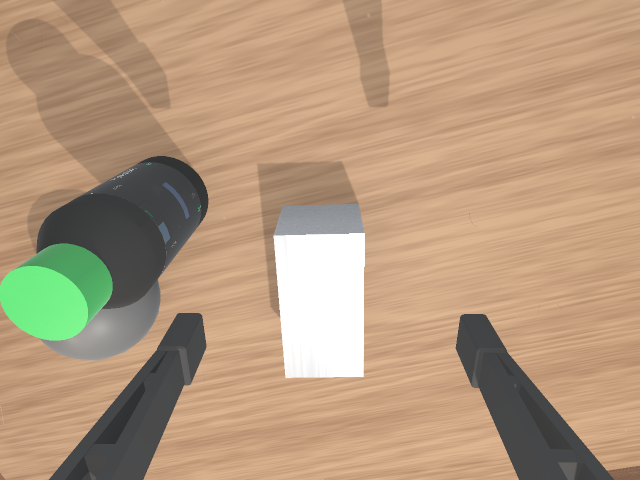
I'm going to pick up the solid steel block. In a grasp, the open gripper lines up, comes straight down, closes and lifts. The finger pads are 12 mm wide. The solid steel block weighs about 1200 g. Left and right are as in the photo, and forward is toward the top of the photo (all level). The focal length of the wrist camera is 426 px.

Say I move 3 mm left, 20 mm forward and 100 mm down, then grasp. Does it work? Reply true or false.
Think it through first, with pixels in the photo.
Open fingertips: (246, 187) and (405, 186)
Their height above the table: 10 mm
Way in: clear.
Between the pads: nothing. They close 7 mm to the side of it.
Answer: false

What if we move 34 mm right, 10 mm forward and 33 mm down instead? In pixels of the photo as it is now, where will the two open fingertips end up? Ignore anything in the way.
(310, 260) and (525, 260)

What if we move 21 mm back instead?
(211, 379) and (449, 381)
